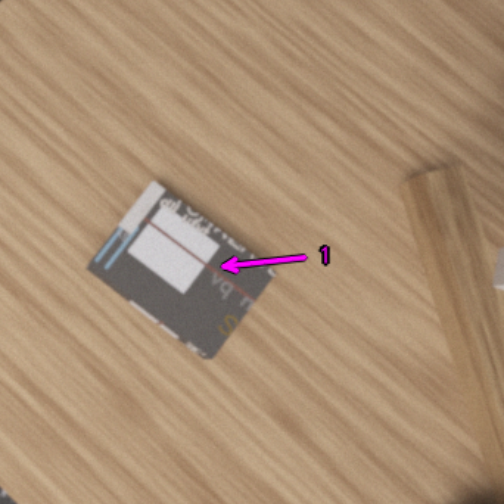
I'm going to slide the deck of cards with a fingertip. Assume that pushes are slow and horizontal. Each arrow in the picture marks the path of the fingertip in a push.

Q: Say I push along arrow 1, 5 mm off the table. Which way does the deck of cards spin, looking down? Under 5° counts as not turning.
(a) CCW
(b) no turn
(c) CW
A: c
